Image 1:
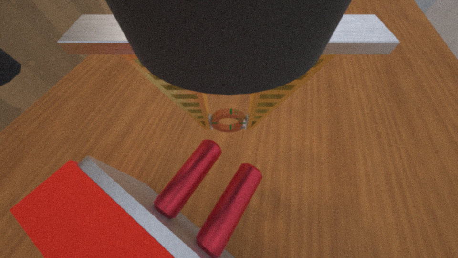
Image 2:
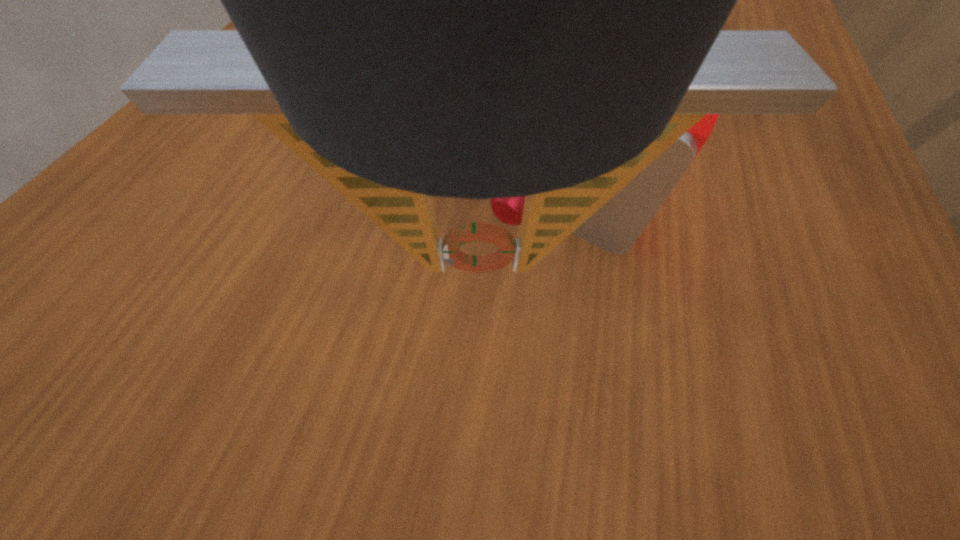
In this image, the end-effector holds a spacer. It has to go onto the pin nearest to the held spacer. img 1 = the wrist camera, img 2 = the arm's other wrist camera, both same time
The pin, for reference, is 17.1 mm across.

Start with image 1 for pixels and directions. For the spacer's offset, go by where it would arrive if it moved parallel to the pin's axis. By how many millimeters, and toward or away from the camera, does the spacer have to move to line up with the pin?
2.2 mm away from the camera.
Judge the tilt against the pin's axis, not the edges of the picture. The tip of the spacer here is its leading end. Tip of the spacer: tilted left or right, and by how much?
Right by 31°
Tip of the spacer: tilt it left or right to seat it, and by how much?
Left by 31°
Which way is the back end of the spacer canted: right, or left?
It's canted left.
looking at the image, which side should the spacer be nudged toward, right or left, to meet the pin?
right
